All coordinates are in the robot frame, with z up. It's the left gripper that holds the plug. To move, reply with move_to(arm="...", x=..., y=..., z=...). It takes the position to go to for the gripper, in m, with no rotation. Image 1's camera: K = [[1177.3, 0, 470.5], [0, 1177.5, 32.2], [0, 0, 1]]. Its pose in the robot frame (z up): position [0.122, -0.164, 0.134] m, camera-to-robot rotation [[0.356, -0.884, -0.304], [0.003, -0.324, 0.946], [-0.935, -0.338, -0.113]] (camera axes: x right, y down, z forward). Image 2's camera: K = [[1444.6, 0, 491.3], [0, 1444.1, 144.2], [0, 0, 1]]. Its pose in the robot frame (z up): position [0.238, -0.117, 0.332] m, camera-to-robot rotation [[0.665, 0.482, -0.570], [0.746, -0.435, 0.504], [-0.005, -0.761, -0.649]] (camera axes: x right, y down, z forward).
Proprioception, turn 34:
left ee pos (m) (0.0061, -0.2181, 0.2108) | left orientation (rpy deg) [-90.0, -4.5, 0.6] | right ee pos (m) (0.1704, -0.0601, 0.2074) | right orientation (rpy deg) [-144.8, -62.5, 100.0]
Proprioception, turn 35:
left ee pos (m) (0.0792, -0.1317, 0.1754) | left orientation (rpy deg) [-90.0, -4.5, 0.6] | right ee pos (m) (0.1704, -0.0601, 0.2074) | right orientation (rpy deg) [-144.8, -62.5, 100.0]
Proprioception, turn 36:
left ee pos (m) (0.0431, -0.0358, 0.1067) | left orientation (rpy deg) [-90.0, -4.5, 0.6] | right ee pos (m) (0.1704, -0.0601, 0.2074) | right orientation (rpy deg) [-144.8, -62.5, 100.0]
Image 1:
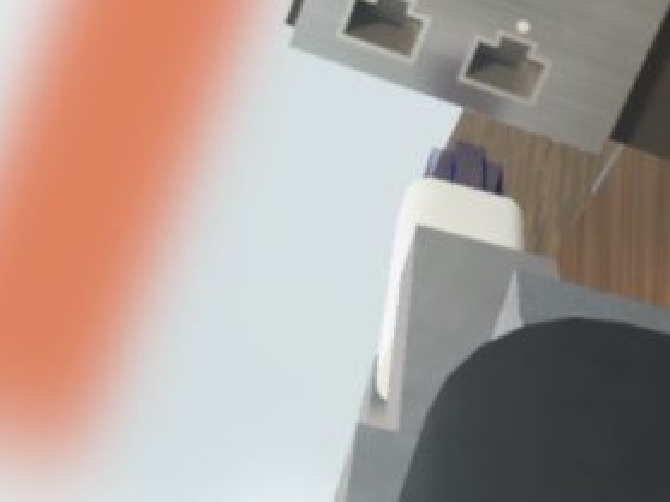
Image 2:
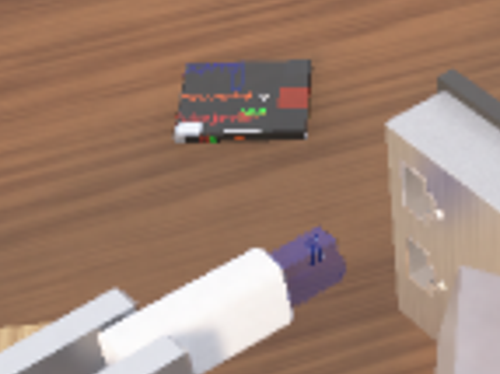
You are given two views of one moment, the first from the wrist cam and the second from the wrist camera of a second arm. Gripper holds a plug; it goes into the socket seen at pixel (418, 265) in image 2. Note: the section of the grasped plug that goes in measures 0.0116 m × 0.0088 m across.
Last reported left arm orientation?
[-90.0, -4.5, 0.6]
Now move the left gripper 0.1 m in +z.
move_to(arm="left", x=0.0431, y=-0.0358, z=0.2067)
